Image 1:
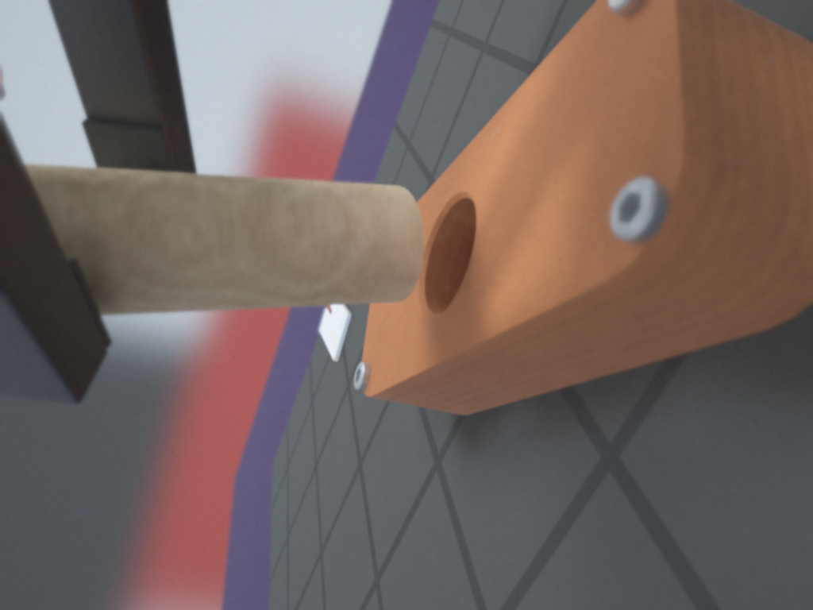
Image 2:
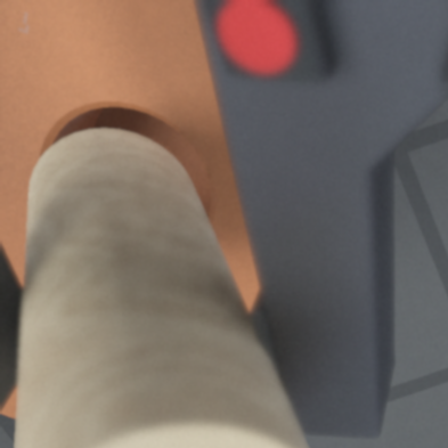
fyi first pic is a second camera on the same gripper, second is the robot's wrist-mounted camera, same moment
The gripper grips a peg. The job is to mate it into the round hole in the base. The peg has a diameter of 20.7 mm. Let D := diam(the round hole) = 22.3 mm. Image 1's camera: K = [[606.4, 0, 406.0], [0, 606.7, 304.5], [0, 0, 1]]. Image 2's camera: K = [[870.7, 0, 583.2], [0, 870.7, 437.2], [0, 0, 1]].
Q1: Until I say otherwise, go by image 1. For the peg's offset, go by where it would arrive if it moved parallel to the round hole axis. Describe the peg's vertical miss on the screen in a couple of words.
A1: Too far down
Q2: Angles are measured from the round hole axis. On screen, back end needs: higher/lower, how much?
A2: Higher, 14°
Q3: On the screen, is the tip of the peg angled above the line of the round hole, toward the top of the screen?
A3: Yes
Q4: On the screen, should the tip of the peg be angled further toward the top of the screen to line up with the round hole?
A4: No
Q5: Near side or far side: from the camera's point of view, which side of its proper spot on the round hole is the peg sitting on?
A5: Near side
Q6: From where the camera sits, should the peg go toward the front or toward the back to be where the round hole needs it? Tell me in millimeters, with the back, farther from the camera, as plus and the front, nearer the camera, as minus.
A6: +1 mm
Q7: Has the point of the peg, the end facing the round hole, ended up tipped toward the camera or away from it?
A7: Away from it
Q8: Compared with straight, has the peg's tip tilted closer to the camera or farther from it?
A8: Farther from the camera.
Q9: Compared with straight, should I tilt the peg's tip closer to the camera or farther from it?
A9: Closer to the camera.
